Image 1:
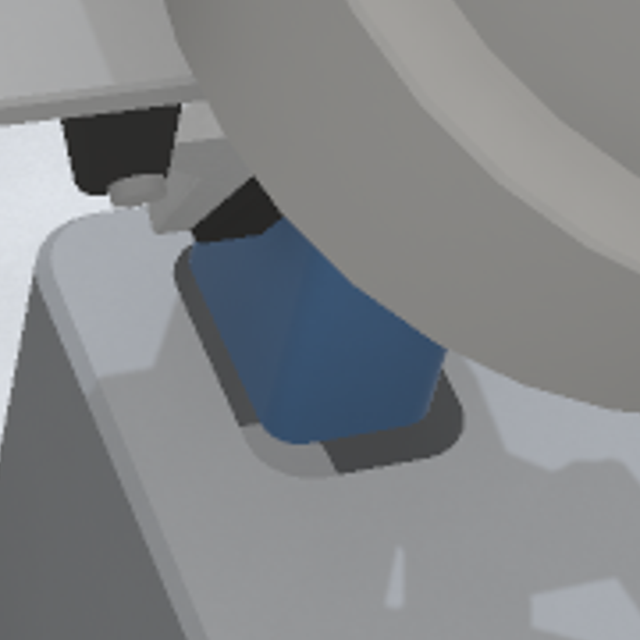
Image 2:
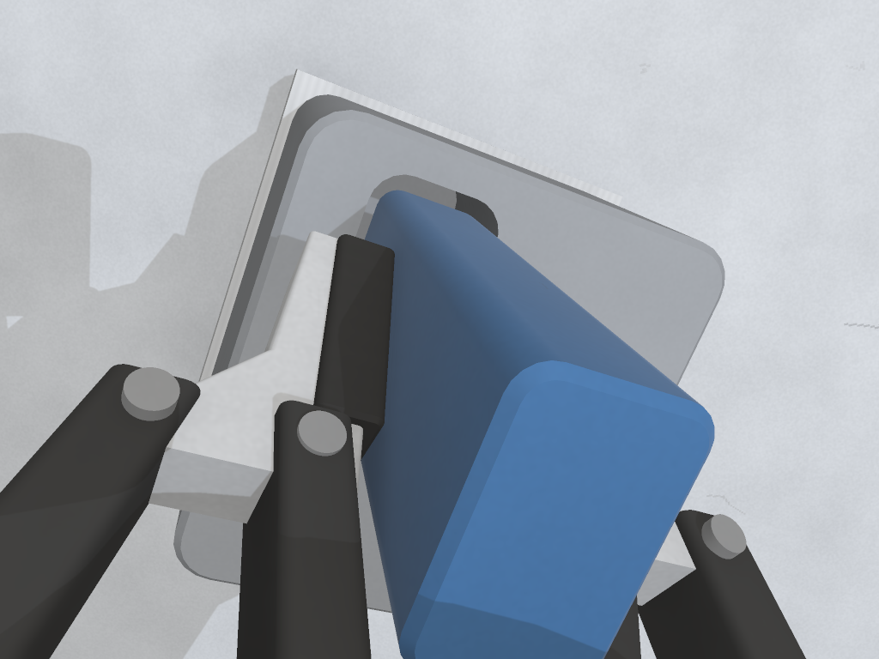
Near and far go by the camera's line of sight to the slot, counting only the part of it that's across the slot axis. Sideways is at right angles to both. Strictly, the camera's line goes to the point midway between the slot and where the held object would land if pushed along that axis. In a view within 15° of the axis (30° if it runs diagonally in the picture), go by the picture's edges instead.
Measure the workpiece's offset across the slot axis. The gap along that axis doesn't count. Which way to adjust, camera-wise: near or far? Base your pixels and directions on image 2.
Far.
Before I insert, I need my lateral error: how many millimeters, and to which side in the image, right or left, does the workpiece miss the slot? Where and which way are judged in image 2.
0.9 mm, left
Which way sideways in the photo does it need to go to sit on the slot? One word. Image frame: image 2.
right
